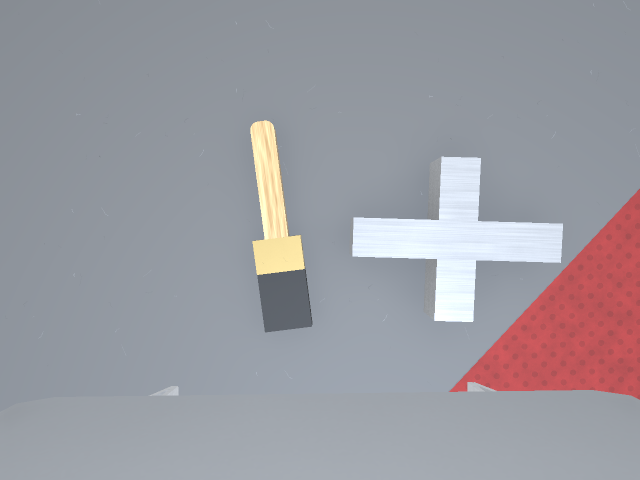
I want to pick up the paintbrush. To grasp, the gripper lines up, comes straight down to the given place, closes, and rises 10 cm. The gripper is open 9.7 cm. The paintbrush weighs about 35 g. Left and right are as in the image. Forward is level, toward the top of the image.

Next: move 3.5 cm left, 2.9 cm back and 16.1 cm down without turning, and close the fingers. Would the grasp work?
No.

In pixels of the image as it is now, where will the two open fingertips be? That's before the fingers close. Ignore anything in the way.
(214, 334) and (338, 332)
